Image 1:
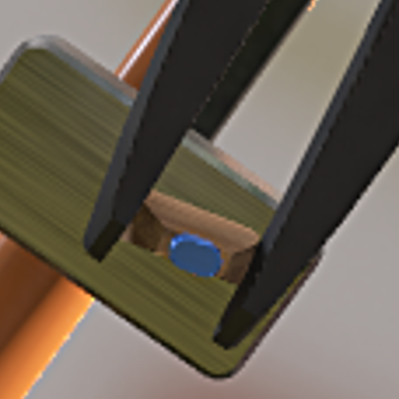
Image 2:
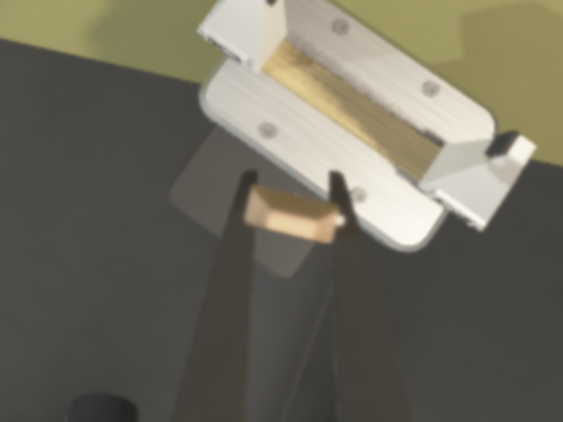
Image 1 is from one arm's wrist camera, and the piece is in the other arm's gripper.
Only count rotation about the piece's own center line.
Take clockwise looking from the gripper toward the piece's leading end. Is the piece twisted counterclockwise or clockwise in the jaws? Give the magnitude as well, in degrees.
clockwise, 13 degrees
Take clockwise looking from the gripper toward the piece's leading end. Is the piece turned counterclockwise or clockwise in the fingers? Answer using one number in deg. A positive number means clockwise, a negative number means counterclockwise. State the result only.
13
